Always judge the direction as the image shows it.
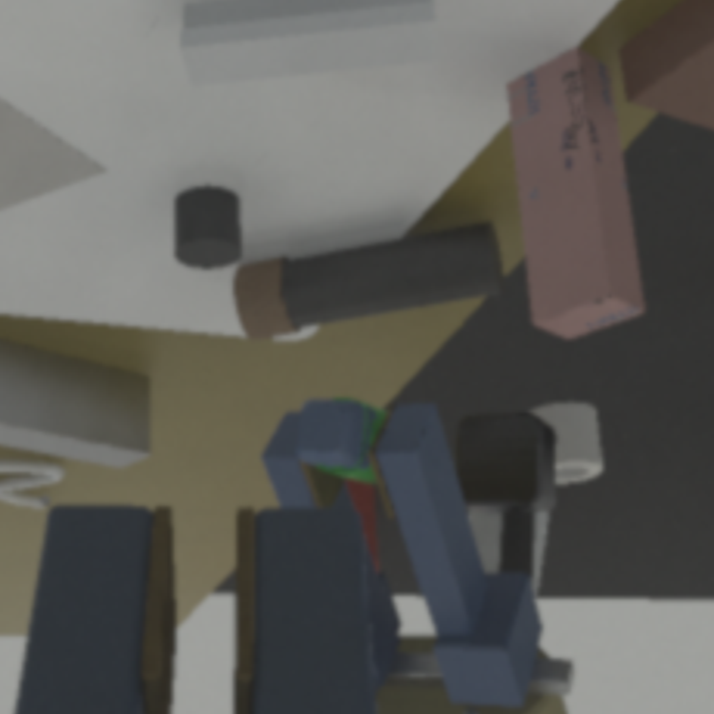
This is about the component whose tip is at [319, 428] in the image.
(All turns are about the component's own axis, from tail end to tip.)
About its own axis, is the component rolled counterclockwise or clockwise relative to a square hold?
clockwise
